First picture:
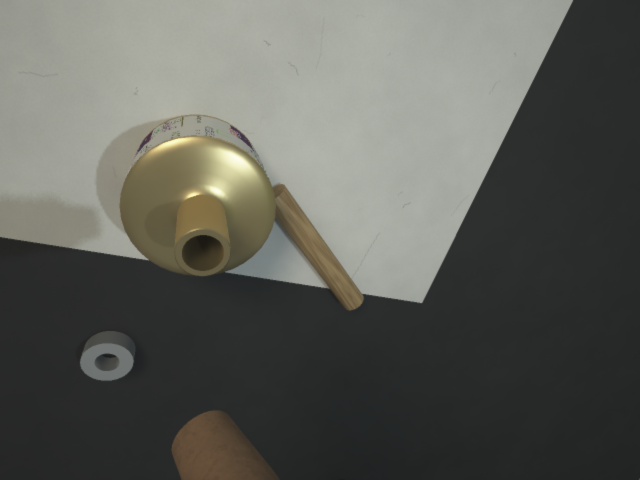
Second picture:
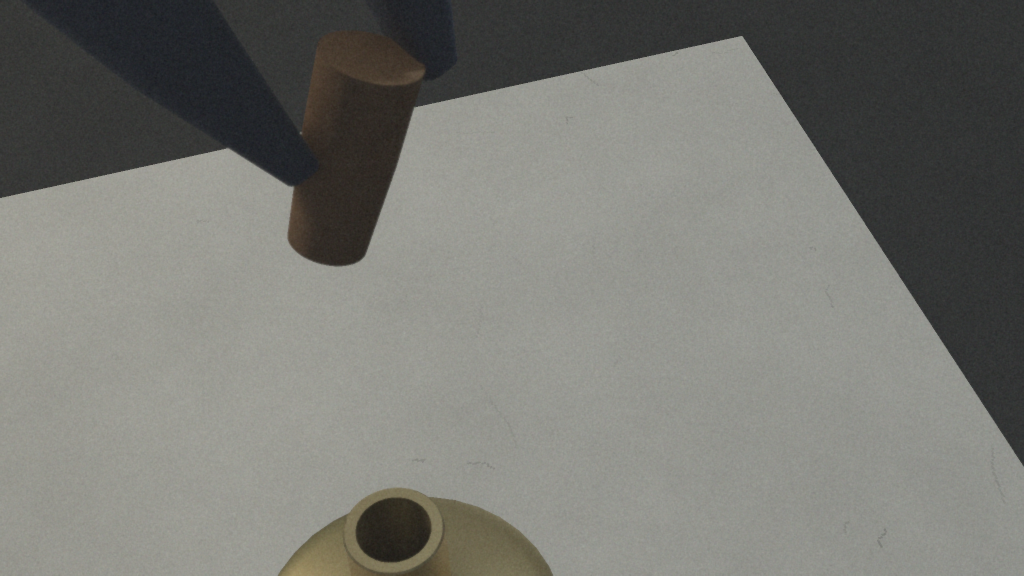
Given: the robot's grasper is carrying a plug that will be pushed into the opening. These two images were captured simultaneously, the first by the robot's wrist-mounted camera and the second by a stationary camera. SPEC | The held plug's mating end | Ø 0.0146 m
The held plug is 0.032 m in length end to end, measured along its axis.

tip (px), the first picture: (202, 436)
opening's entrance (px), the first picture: (203, 253)
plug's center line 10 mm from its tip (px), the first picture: (224, 475)
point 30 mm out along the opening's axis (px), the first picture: (205, 300)
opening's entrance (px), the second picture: (393, 529)
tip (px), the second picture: (327, 242)
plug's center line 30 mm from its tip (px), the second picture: (368, 70)
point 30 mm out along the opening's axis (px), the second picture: (376, 438)
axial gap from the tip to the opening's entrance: 80 mm
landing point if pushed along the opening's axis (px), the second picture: (382, 525)
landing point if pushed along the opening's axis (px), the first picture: (198, 248)
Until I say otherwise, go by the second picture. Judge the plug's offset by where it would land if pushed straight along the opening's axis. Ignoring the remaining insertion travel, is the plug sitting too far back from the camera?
Yes.
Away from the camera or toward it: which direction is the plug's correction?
Toward the camera.
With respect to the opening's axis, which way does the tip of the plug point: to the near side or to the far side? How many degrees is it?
near side, 9 degrees
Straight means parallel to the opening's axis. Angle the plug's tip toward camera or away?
away
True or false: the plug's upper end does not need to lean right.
true
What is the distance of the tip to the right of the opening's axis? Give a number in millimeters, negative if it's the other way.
-2
